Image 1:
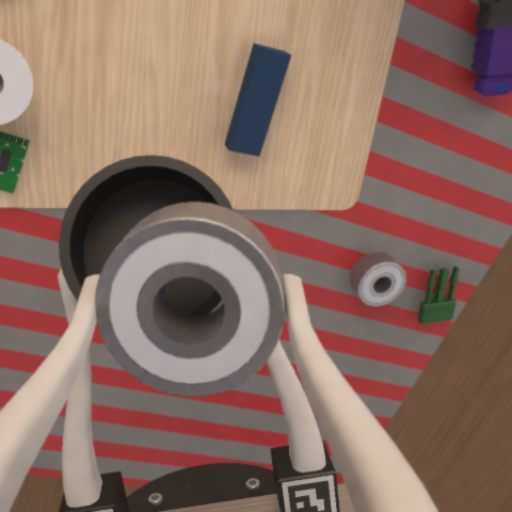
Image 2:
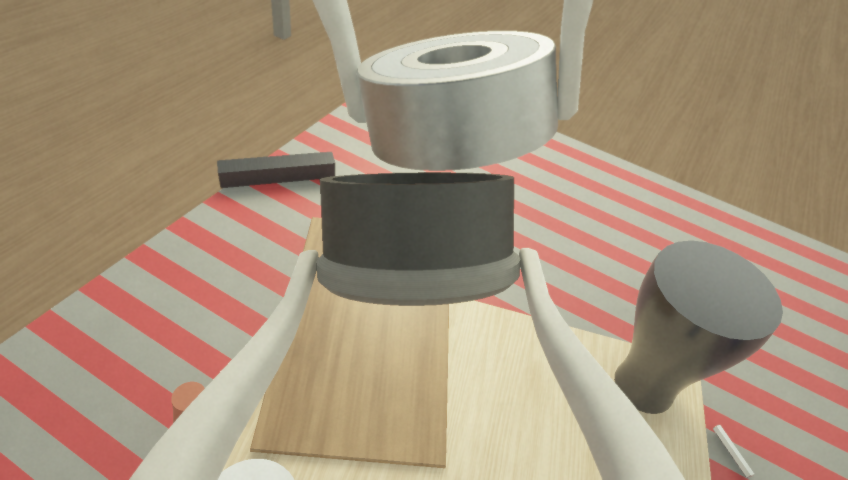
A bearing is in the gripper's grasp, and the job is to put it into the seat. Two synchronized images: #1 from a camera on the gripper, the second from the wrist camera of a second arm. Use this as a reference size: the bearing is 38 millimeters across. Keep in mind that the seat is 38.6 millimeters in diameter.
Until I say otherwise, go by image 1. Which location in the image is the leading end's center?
(196, 285)
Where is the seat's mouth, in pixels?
(149, 244)
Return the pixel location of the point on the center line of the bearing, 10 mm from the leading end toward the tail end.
(191, 301)
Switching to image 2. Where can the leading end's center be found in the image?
(463, 132)
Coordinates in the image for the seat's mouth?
(417, 177)
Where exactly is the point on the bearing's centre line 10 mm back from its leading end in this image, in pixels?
(457, 83)
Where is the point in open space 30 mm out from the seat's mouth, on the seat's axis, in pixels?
(415, 40)
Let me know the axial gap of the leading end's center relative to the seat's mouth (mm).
10
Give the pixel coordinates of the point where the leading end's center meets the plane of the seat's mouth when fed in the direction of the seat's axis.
(463, 180)
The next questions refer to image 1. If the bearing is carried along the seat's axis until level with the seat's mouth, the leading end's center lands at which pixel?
(197, 287)
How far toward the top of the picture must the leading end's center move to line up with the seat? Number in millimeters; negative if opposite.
+10
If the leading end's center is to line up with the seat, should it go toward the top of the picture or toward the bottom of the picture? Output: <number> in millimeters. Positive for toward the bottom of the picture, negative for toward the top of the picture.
-10
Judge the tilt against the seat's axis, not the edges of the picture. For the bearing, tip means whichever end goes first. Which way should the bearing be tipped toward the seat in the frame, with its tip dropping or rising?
dropping
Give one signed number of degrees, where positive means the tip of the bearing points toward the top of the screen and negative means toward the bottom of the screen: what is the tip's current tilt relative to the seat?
21.2
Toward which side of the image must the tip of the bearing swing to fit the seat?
Left
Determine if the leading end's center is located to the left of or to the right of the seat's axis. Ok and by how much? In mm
12 mm right
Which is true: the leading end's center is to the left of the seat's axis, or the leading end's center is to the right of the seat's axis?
right
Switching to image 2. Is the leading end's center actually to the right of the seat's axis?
yes
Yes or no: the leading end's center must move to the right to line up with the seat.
no
